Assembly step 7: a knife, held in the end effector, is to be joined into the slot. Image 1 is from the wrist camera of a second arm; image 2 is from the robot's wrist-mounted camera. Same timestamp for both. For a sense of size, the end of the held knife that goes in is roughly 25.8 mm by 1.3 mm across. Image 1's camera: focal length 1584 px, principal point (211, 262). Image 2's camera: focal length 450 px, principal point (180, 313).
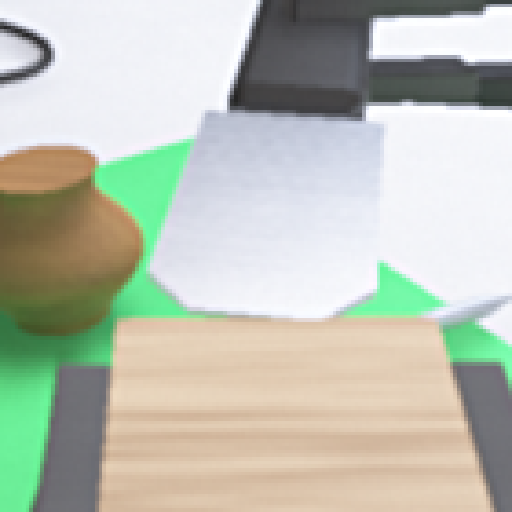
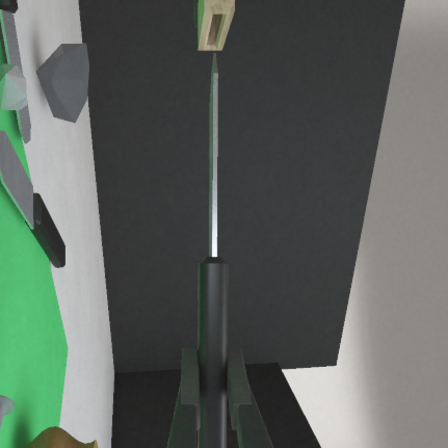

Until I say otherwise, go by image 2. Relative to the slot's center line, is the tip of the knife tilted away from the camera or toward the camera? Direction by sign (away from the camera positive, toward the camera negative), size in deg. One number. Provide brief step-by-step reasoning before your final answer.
If it were straight, the knife would be seen about 75° from end-on
It's seen about 68° from end-on
Its back end leans 75 - 68 = 7° toward the camera, so its tip points away from the camera
Answer: 7
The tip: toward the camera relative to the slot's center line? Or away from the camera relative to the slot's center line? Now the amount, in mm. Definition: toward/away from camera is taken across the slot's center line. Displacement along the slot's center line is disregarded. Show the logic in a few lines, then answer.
Image 2: tip at (213, 63), slot at (214, 33)
Image 1: tip at (254, 316), slot at (276, 352)
Let g be the gap along the axis, d the offset away from image 2's camera, and s the offset to the right in image 2
s ≈ 0.0 mm
In image 2 it looks 8.1 mm out along the axis: 0.95 g + 0.31 d = 8.1
In image 1 it looks -2.0 mm across the axis (right is positive): -0.98 d + 0.17 s = -2.0
Solving: g = 7.9 mm, d = 2.0 mm
Answer: away, 2.0 mm
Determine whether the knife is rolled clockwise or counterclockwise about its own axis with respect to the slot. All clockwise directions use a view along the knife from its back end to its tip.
counterclockwise
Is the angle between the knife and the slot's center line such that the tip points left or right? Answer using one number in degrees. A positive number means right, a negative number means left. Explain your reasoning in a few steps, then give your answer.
Tip at (213, 63)
50 mm back along its center line: (212, 225)
If it were straight, that would be at (211, 225)
The difference has a component of 1.6 px right
At about 3.0 px/mm, that's 1.6 / 3.0 = 0.5 mm
Its back end leans asin(0.5 / 50) = 1° that way, so its tip points left
Answer: -1
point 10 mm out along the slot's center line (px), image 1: (272, 308)
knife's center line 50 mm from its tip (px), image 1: (289, 147)
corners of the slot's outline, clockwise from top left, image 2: (213, 15), (223, 15), (214, 47), (206, 47)
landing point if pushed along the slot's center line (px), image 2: (214, 35)
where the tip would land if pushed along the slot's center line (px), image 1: (256, 351)
